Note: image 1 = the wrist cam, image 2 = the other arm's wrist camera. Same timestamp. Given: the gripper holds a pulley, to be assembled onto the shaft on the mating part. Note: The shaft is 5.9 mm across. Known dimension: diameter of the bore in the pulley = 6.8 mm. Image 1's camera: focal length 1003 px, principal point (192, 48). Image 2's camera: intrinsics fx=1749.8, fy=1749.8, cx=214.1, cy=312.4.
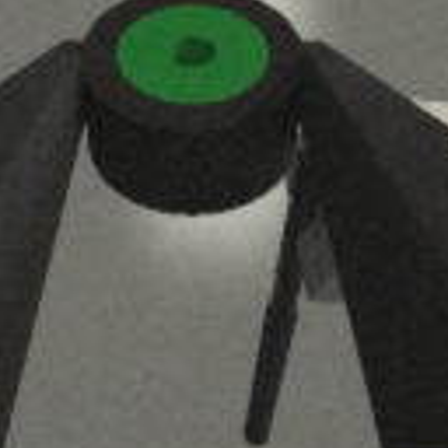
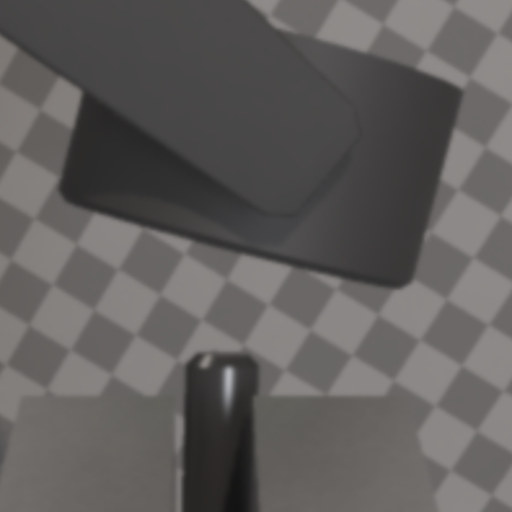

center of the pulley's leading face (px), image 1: (192, 139)
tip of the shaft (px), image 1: (314, 158)
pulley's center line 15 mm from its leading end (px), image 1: (192, 68)
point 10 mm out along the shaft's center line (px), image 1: (321, 125)
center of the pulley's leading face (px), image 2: (232, 244)
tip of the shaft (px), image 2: (222, 353)
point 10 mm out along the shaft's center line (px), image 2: (227, 225)
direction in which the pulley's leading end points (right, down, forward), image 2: [-0.25, 0.96, 0.08]
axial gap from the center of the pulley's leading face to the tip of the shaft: 8 mm
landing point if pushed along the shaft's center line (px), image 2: (229, 333)
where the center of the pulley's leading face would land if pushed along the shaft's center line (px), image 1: (191, 165)
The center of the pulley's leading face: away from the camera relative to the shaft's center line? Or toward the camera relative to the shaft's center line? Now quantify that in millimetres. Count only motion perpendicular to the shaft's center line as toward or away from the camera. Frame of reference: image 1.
toward, 4 mm
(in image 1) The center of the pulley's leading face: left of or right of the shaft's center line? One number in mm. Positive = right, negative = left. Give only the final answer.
-20
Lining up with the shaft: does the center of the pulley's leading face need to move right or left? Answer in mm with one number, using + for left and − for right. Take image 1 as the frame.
-20
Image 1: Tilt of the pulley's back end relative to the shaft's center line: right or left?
left
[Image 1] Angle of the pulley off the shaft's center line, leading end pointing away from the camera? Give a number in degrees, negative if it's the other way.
-13
